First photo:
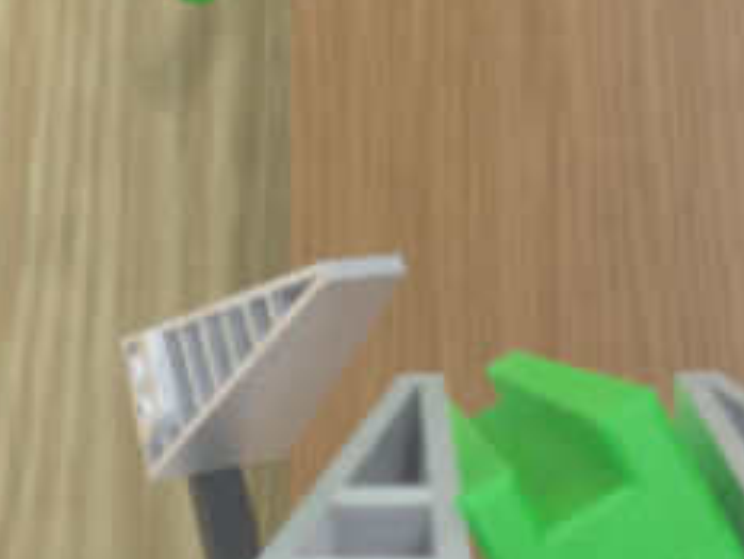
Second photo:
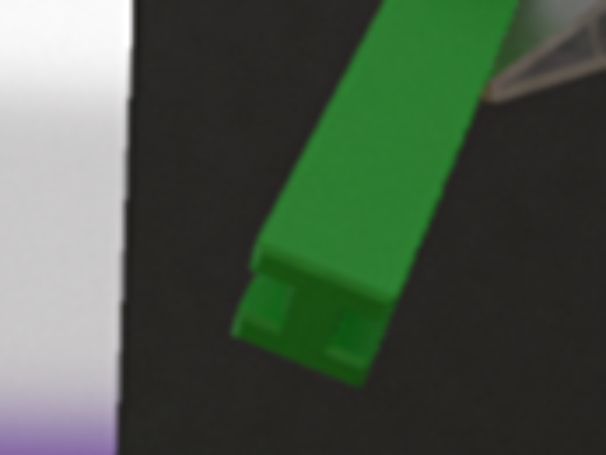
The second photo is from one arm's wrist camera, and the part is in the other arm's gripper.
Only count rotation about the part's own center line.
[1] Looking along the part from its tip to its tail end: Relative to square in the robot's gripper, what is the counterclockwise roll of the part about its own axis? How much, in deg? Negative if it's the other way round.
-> -28.0
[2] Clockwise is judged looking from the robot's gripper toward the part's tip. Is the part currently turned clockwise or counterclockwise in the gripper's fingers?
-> counterclockwise
